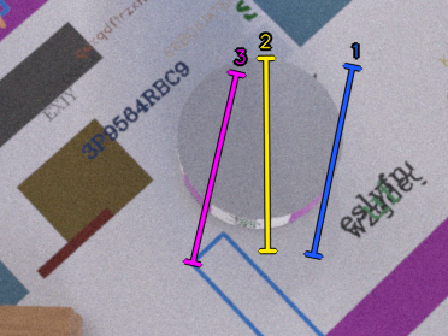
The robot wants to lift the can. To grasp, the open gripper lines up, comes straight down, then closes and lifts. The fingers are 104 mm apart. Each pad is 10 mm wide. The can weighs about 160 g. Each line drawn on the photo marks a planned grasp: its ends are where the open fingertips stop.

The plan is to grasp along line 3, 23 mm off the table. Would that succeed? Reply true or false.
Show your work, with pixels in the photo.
Open fingertips: (192, 262) and (236, 73)
Way in: a finger hits the can at (228, 63).
Answer: false
